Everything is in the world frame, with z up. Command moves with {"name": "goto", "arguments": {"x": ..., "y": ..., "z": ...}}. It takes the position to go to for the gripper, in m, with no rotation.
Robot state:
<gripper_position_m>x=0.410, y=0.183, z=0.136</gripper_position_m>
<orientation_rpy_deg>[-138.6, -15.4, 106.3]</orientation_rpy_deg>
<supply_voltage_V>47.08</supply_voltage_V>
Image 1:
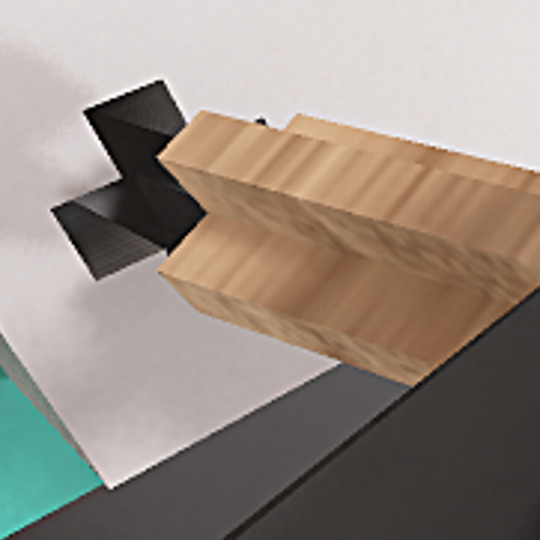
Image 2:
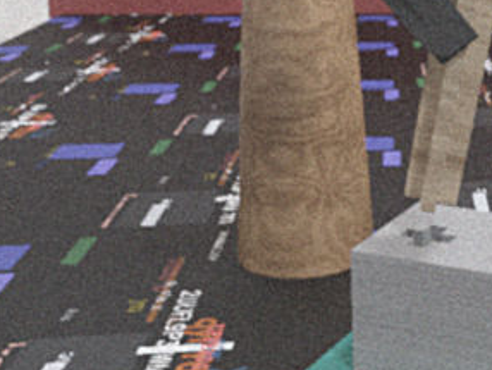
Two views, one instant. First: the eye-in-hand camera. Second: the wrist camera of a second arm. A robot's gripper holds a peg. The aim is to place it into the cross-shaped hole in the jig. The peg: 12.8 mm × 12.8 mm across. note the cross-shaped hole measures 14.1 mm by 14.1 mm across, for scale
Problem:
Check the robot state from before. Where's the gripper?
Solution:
x=0.410, y=0.183, z=0.136
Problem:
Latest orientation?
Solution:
[-138.6, -15.4, 106.3]
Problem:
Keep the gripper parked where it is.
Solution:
{"name": "goto", "arguments": {"x": 0.410, "y": 0.183, "z": 0.136}}
